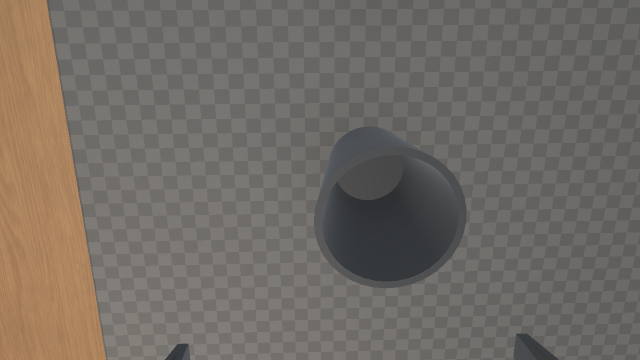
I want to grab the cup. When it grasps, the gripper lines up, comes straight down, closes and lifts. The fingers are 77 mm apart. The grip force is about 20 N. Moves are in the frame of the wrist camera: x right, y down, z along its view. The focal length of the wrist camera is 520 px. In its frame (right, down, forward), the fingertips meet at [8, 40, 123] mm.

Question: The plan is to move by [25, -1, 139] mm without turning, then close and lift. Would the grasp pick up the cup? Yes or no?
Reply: No
